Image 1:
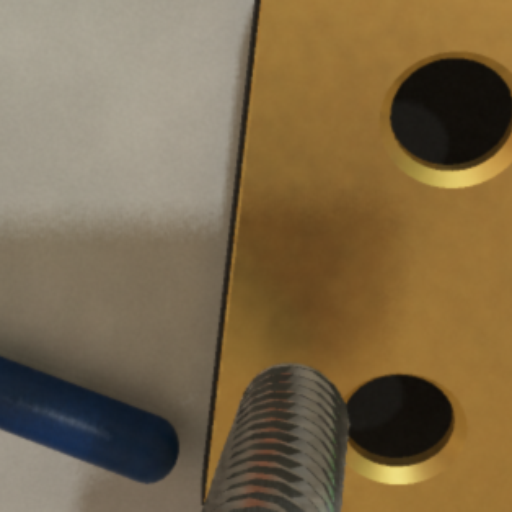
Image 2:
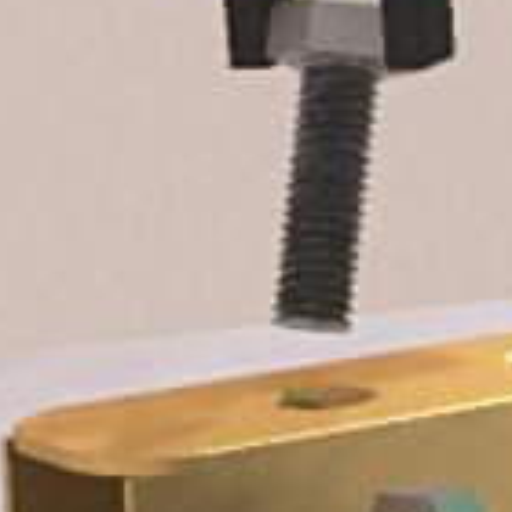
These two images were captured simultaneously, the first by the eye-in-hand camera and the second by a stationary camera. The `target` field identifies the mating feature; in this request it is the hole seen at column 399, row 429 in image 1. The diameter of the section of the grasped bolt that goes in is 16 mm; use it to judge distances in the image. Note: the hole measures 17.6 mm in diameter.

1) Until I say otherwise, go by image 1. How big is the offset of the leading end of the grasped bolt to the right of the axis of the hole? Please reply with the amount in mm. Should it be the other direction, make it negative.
-15.4
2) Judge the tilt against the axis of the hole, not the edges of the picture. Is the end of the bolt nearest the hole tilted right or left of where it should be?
right
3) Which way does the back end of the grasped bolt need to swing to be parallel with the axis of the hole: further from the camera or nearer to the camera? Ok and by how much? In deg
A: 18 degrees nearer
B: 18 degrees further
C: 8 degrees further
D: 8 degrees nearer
B
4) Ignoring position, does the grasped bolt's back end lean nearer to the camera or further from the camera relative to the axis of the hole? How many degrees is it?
18 degrees nearer
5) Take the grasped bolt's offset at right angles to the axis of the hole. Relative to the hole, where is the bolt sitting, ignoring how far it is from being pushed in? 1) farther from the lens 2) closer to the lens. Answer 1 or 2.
2
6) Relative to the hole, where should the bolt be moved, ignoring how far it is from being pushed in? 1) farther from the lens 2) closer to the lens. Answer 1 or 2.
1
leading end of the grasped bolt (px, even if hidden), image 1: (293, 415)
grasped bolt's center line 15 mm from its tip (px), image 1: (280, 475)
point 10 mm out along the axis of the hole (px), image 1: (407, 485)
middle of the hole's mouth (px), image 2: (321, 397)
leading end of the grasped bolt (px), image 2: (310, 328)
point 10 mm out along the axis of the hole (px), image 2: (318, 343)
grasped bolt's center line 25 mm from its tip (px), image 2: (326, 196)
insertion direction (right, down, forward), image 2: [0.06, 0.96, 0.28]
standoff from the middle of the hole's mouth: 9.4 mm
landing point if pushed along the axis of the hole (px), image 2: (312, 377)
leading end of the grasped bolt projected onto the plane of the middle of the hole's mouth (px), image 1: (293, 367)
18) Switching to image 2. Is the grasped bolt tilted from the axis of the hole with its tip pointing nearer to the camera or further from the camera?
nearer
